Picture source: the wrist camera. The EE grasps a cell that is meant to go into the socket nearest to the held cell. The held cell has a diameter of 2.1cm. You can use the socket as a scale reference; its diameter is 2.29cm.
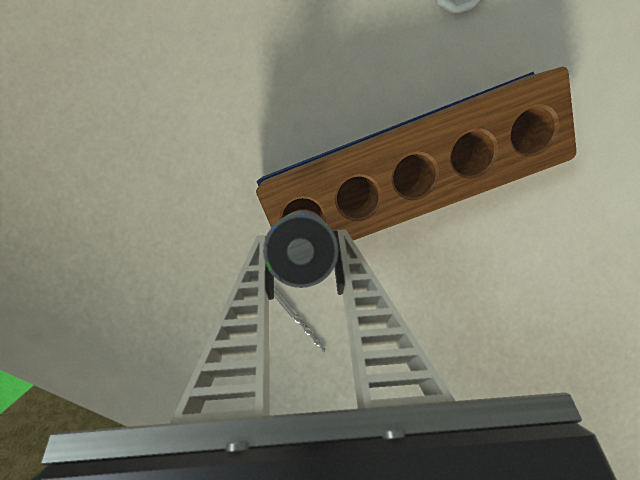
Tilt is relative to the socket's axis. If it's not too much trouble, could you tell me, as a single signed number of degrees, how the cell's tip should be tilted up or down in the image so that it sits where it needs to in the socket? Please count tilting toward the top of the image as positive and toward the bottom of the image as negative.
+11°
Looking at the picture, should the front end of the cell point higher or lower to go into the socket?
higher
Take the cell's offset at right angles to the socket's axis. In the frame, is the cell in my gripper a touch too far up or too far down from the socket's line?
down
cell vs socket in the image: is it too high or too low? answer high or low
low
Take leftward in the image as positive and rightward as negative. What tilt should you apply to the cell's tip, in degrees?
2°
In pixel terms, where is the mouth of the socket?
(302, 219)
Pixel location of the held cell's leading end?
(303, 229)
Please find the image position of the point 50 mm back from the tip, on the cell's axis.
(302, 242)
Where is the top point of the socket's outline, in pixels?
(302, 198)
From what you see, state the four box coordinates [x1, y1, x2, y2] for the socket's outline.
[281, 198, 323, 239]
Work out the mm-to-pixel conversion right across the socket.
1.8
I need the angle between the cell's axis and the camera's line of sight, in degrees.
5 degrees
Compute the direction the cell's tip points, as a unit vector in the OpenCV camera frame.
[0.00, -0.12, 0.99]
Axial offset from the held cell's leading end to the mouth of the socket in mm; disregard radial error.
Hard to tell when looking along the axis: about 10 to 28 mm. A look from the side would help.
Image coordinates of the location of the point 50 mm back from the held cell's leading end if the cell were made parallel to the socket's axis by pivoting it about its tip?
(307, 268)
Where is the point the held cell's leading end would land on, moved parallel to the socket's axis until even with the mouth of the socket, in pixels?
(303, 222)
